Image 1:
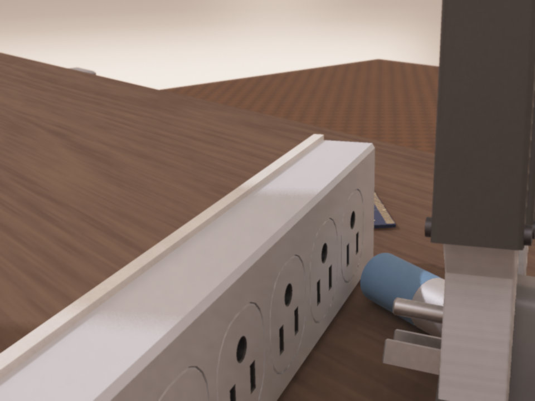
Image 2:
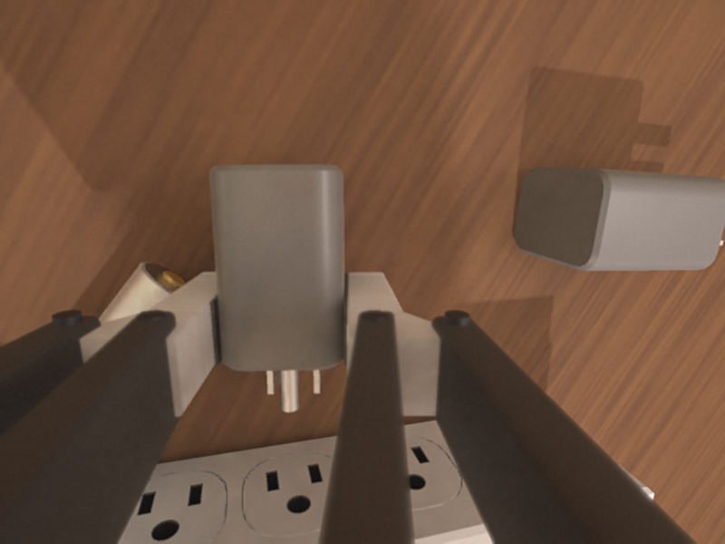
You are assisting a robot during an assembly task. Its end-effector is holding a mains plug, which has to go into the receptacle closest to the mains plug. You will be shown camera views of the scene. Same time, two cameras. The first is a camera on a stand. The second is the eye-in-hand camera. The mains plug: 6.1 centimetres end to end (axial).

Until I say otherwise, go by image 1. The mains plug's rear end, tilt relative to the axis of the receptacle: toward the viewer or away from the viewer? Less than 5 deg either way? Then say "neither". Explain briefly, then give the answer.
If it were straight, the mains plug would be seen about 79° from end-on
It's seen about 80° from end-on
Its rear end leans 80 - 79 = 1° away from the viewer, so its tip points toward the viewer
Answer: neither
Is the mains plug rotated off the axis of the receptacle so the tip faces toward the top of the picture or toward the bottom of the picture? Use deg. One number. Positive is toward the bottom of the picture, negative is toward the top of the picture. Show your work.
Tip at (391, 326)
30 mm back along its center line: (505, 349)
If it were straight, that would be at (505, 342)
The difference has a component of 6.5 px toward the bottom of the picture
At about 3.9 px/mm, that's 6.5 / 3.9 = 1.7 mm
Its rear end leans asin(1.7 / 30) = 3° that way, so its tip points toward the top of the picture
Answer: -3
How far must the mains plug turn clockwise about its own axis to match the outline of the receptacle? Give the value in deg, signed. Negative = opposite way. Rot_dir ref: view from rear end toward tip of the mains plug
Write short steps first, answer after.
Across its tip, its midline runs from (387, 356) to (395, 297)
Matched to the receptacle, that would run from (388, 353) to (393, 299)
So it's rolled about 14° clockwise
Answer: -14
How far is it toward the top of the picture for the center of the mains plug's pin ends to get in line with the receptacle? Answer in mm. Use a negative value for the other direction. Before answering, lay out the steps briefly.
Tip at (391, 326), receptacle at (288, 314)
Gap along the axis ≈ 29.5 mm
Pushed straight in, it lands at (288, 312)
Its miss has a component of 1.4 px toward the top of the picture
Scale that way ≈ 3.55 px/mm
Offset = 1.4 / 3.55 = 0.4 mm
Answer: -0.4
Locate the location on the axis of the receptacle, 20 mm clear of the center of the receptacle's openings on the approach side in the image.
(357, 323)
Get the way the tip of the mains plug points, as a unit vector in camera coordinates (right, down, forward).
[-0.93, -0.14, 0.33]
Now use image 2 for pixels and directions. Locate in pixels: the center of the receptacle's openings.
(296, 489)
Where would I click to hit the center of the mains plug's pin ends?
(293, 398)
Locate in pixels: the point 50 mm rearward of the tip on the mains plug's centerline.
(286, 212)
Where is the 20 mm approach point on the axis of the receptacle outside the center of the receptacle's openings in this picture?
(293, 428)
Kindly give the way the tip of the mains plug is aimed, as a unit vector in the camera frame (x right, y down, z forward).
[0.01, 0.98, 0.19]
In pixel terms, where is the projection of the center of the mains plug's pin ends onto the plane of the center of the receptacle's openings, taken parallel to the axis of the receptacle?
(296, 490)
